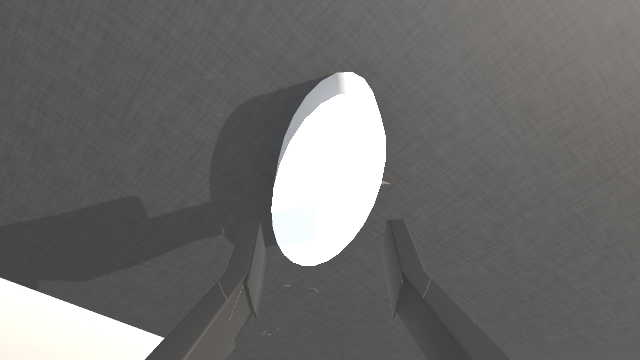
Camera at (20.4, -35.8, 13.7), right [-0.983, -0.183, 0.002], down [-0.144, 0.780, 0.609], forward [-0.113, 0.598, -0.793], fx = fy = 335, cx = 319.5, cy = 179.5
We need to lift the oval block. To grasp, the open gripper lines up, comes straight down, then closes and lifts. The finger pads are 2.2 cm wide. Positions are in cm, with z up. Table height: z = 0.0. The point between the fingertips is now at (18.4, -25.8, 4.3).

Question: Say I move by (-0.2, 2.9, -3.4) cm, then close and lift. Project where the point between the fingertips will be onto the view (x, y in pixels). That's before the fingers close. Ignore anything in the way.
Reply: (316, 230)

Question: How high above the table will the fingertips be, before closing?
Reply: 1.0 cm

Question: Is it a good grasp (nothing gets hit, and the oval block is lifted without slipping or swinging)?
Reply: Yes.

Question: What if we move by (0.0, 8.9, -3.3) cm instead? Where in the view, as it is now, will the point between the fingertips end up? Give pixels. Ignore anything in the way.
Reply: (297, 293)

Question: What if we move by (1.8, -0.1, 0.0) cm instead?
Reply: (279, 231)

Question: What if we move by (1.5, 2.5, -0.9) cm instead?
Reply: (283, 257)

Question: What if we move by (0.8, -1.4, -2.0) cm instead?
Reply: (310, 181)
